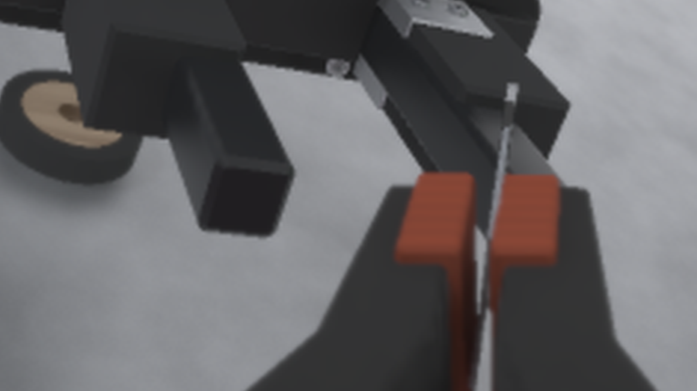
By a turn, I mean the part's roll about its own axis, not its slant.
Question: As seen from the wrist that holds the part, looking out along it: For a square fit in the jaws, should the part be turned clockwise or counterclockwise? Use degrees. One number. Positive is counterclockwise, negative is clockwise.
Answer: 7

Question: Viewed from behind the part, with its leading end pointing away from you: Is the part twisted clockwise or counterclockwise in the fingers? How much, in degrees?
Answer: 7° clockwise

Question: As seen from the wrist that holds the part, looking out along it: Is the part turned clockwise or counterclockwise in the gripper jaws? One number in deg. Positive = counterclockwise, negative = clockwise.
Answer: -7
